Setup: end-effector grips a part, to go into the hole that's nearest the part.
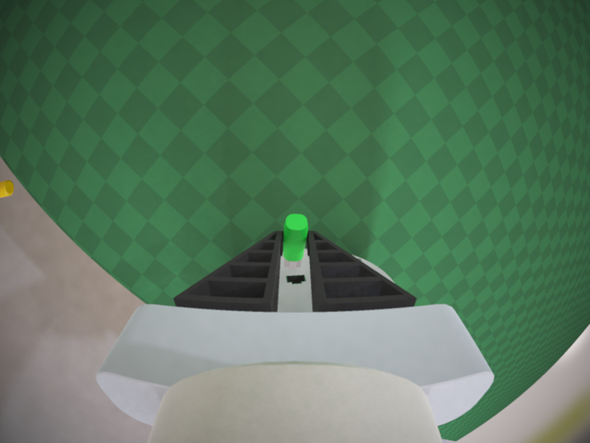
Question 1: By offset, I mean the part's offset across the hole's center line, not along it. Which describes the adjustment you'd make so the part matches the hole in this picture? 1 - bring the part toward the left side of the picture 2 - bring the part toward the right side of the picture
2
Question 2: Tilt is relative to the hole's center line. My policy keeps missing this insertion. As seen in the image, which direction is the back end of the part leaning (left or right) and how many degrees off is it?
Right, 3 degrees
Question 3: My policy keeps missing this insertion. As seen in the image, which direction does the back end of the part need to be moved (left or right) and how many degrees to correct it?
Left, 3 degrees
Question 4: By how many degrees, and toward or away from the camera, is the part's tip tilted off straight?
33 degrees, away from the camera.
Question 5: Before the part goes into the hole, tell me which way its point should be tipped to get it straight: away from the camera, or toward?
Toward
